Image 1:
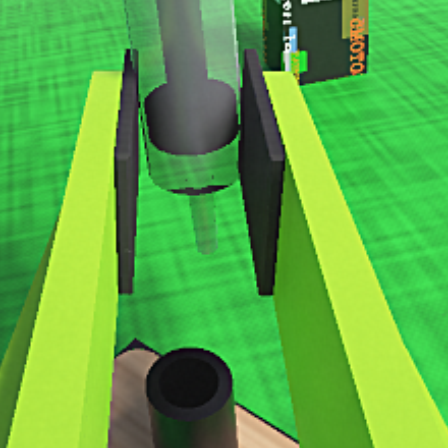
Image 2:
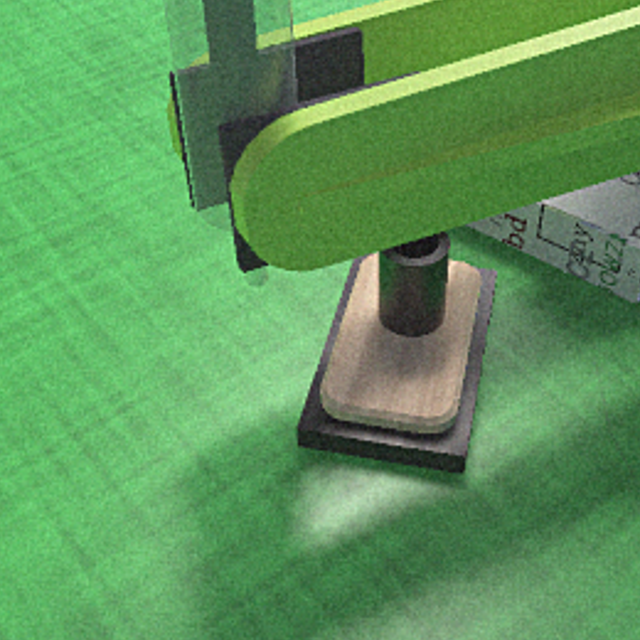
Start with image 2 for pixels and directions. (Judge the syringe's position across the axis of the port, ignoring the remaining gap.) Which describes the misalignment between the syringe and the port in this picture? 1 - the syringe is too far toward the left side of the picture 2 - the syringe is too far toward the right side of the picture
1
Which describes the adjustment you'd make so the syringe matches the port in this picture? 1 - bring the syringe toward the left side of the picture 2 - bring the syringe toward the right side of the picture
2
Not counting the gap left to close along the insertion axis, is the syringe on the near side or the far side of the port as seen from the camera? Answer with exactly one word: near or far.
near
